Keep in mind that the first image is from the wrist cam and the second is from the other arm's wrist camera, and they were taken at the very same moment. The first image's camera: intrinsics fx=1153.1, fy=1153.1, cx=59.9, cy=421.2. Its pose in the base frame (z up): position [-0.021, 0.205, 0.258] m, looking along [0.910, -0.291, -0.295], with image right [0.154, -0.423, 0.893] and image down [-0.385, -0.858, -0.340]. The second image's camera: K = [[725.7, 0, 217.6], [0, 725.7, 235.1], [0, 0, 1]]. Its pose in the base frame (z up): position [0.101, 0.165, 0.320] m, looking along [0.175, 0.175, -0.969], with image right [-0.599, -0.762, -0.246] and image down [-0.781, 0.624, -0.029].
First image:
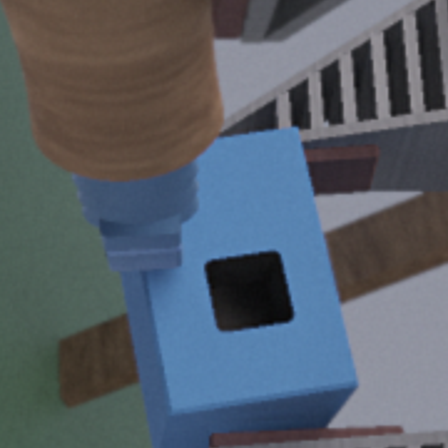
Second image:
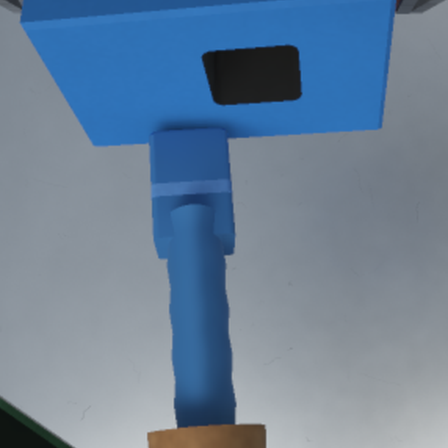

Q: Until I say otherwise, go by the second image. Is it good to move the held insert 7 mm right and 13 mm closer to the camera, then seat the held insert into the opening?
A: No. Tilt the held insert's tail end 5° left and 6° closer to the camera, pivoting on its tip. Roll it 8° counterclockwise, as seen from its tail end. Then make that move, and slide it straight in.
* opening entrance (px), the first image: (249, 291)
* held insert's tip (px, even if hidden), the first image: (145, 235)
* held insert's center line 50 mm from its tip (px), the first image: (115, 45)
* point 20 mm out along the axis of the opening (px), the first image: (273, 224)
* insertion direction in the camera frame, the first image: [0.02, 0.27, 0.96]
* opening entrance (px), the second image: (253, 77)
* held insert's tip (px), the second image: (189, 144)
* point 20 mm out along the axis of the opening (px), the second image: (253, 243)
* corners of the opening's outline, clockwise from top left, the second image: (199, 51), (298, 43), (302, 100), (214, 106)
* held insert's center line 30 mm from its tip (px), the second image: (203, 383)
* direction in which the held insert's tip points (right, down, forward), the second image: [-0.07, -0.95, 0.29]
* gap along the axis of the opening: 1 mm
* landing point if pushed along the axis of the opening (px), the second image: (189, 138)
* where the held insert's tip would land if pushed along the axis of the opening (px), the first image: (144, 238)
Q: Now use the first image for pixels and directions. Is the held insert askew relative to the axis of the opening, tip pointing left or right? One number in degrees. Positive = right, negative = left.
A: 5
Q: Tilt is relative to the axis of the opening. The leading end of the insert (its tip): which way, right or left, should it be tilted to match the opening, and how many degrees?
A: Left, 5°
